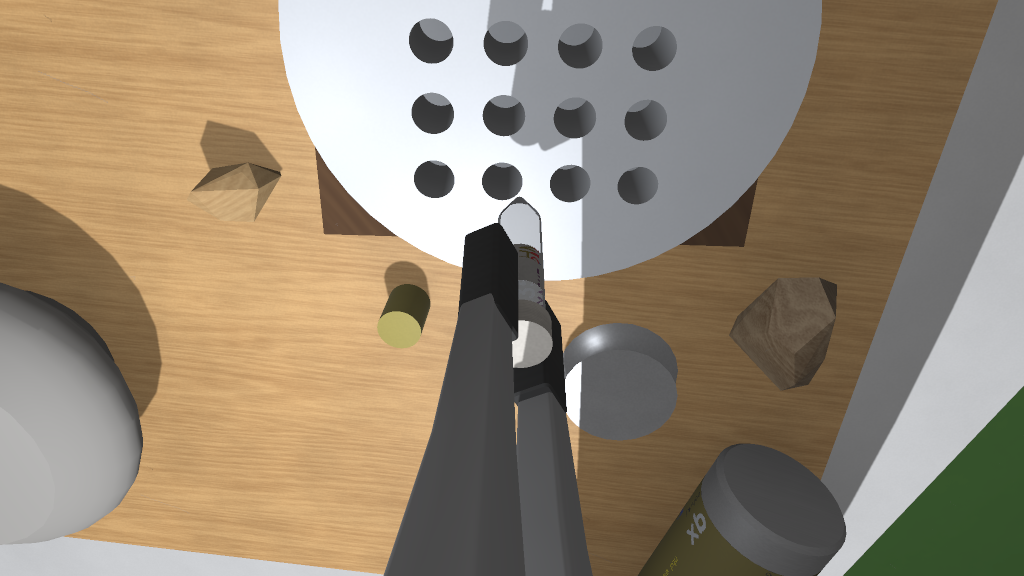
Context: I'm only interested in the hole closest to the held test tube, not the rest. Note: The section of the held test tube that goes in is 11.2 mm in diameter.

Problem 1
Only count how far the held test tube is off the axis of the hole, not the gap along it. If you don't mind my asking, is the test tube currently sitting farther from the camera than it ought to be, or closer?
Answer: closer
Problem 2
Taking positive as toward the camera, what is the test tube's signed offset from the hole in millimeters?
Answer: +2.1 mm
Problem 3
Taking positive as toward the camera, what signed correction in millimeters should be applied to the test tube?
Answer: -2.1 mm
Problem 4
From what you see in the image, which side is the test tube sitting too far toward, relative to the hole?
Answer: The right
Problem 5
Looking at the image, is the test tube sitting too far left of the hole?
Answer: No
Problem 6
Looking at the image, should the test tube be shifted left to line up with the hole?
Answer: Yes
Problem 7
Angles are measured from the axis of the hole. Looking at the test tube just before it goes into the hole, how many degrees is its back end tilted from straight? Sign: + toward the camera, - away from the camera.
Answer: -7.1°
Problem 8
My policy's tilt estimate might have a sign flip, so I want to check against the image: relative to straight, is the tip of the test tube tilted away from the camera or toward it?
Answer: The tip is tilted toward the camera.
